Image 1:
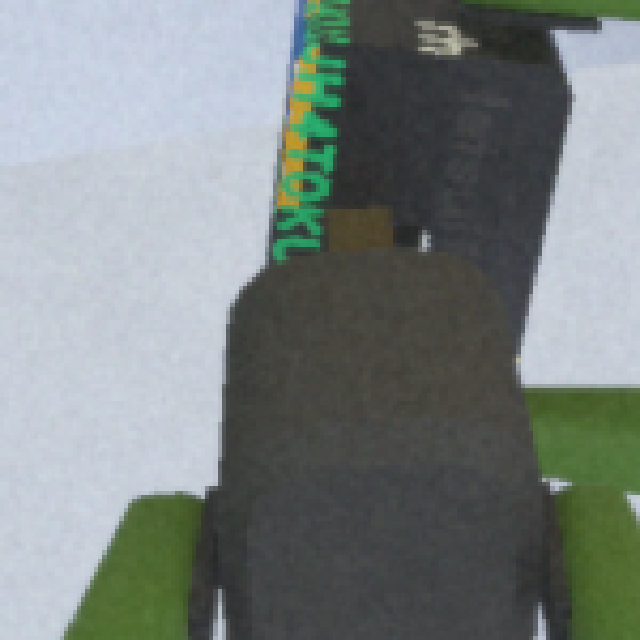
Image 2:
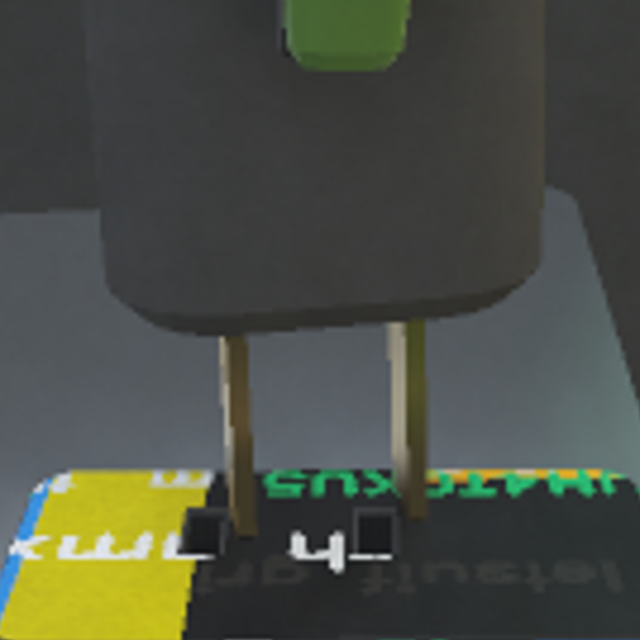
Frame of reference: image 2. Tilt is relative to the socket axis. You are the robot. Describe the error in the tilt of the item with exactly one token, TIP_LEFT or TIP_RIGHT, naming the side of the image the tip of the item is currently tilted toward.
TIP_RIGHT
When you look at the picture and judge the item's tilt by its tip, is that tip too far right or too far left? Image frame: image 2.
The tip is too far right.
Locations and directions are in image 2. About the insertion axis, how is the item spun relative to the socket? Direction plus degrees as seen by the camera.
CCW 8°
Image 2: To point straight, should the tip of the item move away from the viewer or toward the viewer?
toward
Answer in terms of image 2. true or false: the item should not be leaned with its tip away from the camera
true
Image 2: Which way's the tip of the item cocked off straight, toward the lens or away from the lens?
Away
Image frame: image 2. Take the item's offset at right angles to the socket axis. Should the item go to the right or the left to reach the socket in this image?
The left
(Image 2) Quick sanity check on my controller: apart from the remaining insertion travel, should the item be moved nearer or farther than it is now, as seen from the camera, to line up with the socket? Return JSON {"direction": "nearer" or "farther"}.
{"direction": "nearer"}
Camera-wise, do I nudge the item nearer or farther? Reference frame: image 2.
nearer
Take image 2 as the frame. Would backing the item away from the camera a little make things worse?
Yes
